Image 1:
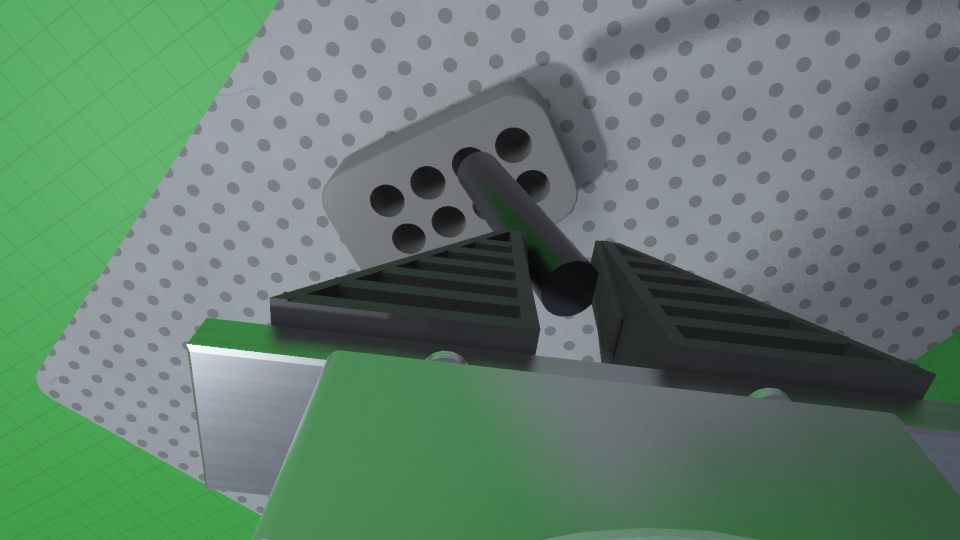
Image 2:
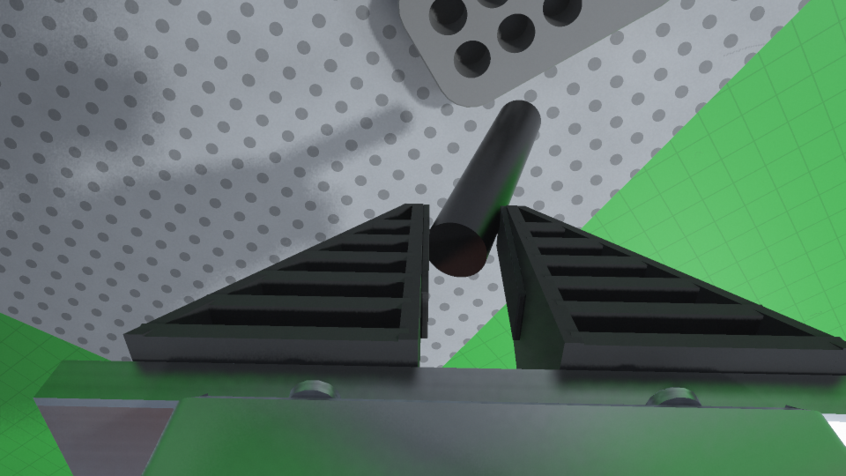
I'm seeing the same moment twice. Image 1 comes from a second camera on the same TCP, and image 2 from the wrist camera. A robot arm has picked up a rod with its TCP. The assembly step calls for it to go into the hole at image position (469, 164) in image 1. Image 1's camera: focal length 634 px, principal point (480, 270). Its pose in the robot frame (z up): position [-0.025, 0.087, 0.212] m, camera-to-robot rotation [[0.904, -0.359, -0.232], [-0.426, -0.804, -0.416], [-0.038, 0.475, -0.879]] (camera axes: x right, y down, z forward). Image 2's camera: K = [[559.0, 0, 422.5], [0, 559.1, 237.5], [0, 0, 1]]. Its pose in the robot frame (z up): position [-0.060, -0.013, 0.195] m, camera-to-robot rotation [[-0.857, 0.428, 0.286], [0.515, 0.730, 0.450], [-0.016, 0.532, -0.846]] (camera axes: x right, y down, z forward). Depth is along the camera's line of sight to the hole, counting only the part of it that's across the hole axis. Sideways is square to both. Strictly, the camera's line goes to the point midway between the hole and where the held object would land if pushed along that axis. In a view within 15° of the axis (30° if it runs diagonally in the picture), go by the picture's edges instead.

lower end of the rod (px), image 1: (478, 172)
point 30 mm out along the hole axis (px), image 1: (464, 200)
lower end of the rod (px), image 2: (519, 121)
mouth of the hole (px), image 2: (516, 33)
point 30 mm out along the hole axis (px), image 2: (530, 60)
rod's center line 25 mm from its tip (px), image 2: (498, 163)
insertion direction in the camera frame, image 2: [0.02, -0.53, 0.85]
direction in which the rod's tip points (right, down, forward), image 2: [0.31, -0.53, 0.79]
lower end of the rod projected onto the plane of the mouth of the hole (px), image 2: (502, 74)
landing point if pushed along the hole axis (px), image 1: (484, 127)

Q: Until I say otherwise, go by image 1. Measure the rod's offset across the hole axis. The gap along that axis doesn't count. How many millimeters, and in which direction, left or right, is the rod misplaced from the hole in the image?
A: 3 mm, right

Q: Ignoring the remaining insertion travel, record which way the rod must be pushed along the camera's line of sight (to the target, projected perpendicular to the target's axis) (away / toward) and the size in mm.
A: Away, 12 mm

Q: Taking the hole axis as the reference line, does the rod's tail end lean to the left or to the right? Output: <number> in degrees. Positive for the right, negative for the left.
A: 17

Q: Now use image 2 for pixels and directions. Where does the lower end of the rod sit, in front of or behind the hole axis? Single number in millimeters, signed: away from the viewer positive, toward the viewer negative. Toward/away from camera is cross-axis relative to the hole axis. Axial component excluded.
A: 9

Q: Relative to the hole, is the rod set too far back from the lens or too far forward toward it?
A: Too far back from the lens, 9 mm.

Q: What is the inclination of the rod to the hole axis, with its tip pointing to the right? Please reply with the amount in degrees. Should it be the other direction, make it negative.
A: 16

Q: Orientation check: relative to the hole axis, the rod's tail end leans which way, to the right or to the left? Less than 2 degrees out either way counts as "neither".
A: left
